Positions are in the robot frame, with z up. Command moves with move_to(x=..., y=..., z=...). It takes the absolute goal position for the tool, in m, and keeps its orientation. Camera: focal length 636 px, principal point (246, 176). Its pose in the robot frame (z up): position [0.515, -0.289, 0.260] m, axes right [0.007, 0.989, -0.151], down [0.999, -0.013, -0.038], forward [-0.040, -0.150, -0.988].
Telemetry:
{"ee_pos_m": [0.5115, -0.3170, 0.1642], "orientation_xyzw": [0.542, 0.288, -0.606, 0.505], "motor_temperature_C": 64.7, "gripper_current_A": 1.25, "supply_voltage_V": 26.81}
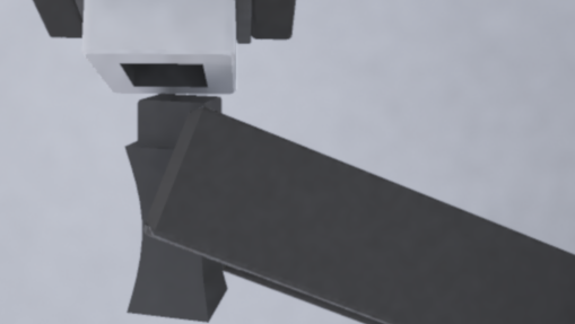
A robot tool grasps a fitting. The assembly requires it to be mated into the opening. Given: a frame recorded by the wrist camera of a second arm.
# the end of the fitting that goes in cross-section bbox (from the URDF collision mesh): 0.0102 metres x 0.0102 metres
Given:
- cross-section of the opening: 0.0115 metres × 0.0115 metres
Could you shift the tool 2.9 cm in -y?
move_to(x=0.5115, y=-0.3460, z=0.1642)
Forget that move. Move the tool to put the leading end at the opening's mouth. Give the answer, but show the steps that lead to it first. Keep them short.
Now at [0.5115, -0.3170, 0.1642]
Move by [-0.0027, -0.0013, 0.0035]
x: 0.5115 - 0.0027 = 0.5088
y: -0.3170 - 0.0013 = -0.3183
z: 0.1642 + 0.0035 = 0.1677
=> move_to(x=0.5088, y=-0.3183, z=0.1677)
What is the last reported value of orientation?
[0.542, 0.288, -0.606, 0.505]
